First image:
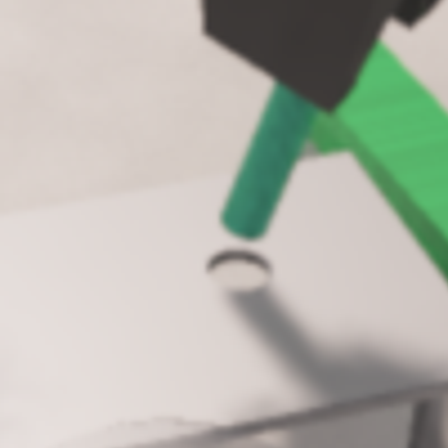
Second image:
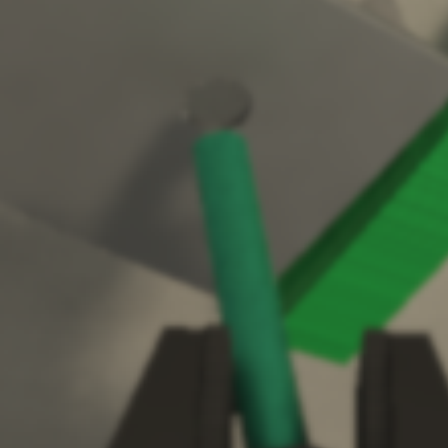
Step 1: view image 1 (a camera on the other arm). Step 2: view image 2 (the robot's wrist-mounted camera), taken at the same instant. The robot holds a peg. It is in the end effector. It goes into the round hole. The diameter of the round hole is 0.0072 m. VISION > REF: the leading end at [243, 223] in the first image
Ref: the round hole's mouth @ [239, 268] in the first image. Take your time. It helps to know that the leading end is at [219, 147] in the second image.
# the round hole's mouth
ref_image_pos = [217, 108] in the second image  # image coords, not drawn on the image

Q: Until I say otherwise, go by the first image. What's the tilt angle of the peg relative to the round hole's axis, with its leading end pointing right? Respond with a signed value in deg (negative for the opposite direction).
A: -15
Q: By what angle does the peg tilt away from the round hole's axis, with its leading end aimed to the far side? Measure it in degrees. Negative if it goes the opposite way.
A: +4
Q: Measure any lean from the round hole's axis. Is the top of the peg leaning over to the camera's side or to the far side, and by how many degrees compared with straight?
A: To the camera's side, 4 degrees.
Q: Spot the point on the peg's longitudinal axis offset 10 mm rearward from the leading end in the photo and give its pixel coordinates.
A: [271, 156]
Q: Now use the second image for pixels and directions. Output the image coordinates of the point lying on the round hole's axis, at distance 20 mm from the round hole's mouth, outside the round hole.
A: [231, 237]
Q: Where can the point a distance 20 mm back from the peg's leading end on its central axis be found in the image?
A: [251, 317]
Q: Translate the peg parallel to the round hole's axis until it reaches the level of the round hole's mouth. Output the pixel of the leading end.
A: [216, 109]
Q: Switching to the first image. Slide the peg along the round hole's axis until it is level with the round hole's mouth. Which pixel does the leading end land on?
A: [240, 269]
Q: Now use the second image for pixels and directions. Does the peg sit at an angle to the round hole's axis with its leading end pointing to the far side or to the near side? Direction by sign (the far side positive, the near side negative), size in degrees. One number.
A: -15
